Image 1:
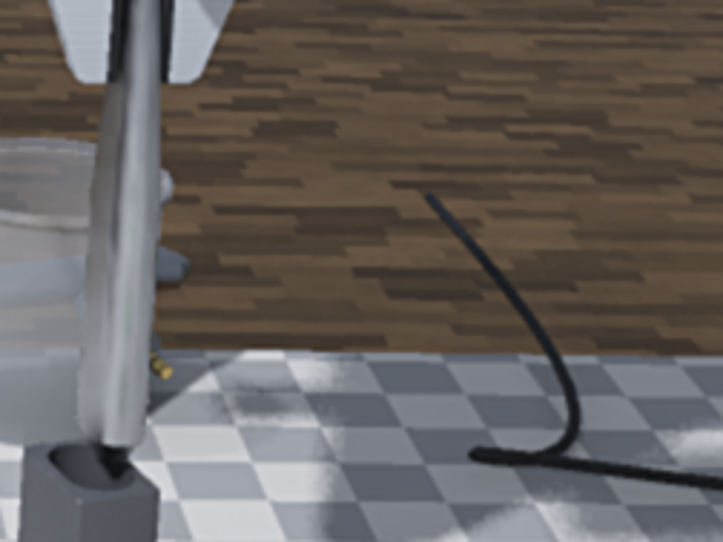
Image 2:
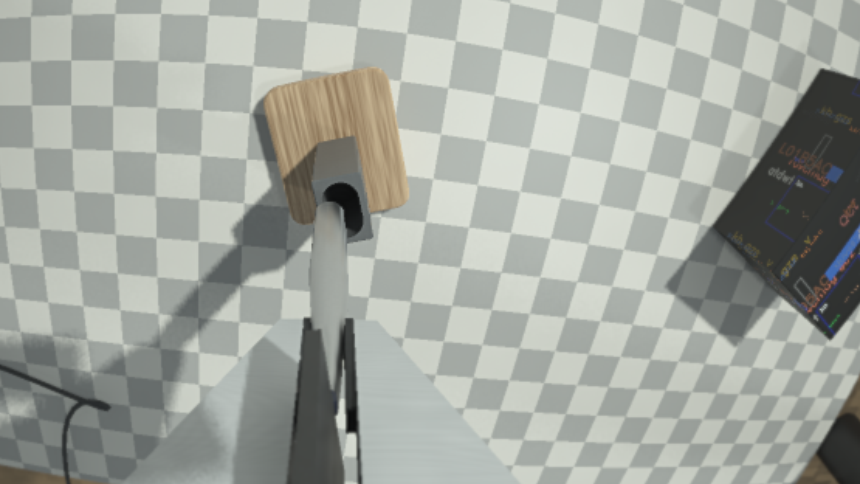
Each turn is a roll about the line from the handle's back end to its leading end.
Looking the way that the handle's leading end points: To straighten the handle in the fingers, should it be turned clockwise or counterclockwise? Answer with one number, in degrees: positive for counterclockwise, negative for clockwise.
-8.4
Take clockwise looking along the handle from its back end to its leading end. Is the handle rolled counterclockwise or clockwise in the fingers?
Counterclockwise
